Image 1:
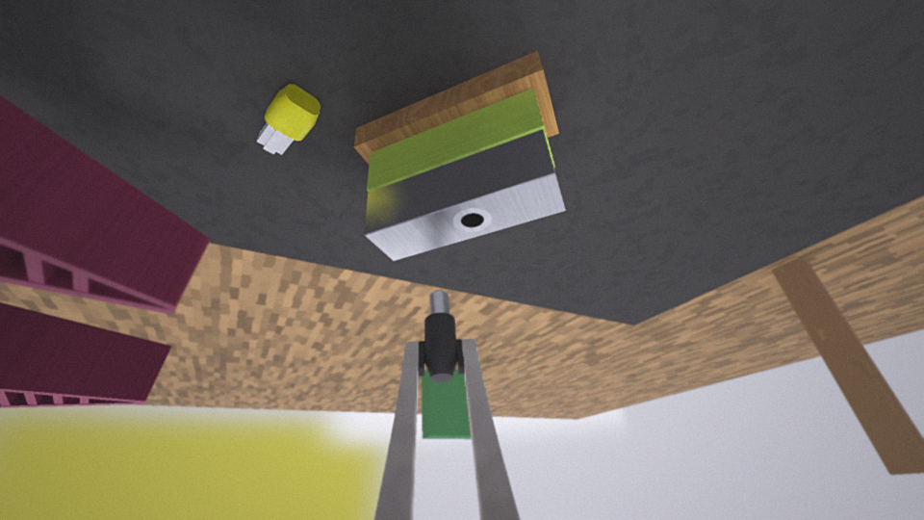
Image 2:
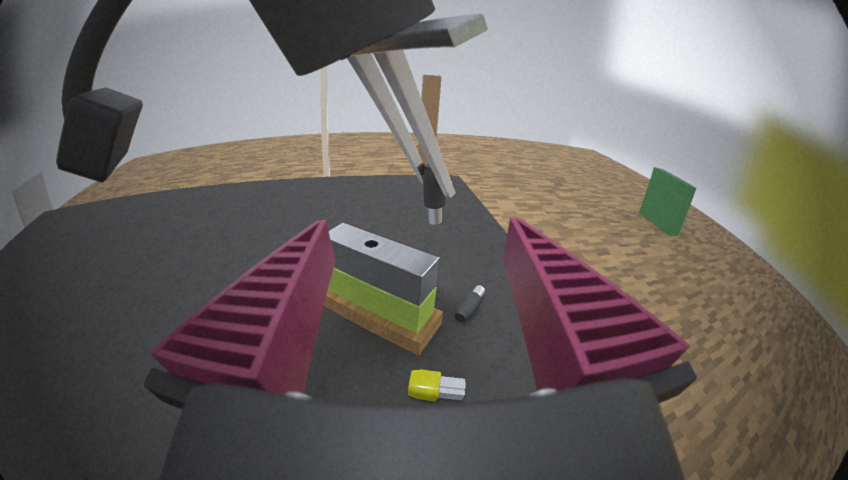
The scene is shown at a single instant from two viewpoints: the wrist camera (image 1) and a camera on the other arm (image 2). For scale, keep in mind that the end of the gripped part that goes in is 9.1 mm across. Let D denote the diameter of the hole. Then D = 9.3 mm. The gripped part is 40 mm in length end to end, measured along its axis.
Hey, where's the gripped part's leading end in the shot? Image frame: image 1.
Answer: (438, 294)
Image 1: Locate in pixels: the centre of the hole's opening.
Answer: (472, 220)
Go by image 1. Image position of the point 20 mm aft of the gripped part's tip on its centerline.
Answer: (440, 332)
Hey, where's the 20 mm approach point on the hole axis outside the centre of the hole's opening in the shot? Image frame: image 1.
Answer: (476, 263)
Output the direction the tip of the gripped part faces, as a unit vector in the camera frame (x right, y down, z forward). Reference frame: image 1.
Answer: [-0.07, -0.77, 0.63]
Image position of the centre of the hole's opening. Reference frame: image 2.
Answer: (371, 243)
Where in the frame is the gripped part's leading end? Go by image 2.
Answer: (434, 222)
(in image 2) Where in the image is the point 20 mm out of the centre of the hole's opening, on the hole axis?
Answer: (370, 216)
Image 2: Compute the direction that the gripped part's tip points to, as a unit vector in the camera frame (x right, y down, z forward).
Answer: [0.04, 0.82, 0.58]
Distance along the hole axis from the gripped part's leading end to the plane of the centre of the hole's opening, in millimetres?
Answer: 12 mm
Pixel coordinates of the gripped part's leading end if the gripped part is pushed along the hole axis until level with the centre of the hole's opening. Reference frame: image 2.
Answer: (433, 237)
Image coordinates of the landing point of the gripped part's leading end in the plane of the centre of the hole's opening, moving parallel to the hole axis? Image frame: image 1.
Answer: (438, 272)
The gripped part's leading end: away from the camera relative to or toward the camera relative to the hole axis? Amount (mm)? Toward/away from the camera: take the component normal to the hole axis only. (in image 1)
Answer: away, 39 mm
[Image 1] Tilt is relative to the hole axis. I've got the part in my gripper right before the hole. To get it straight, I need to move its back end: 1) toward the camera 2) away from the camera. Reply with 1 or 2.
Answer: 2
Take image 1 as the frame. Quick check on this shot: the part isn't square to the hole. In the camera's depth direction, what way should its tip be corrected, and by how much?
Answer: Toward the camera, 7°
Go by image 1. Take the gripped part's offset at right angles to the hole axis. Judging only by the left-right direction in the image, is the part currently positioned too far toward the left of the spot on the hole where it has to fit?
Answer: Yes
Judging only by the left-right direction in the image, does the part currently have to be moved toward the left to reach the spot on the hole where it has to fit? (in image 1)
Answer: No
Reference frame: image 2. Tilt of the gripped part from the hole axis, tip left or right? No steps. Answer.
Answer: right
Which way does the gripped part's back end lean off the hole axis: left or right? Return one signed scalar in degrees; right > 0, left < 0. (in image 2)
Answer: -6
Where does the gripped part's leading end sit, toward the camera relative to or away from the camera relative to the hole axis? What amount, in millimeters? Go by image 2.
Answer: away, 11 mm
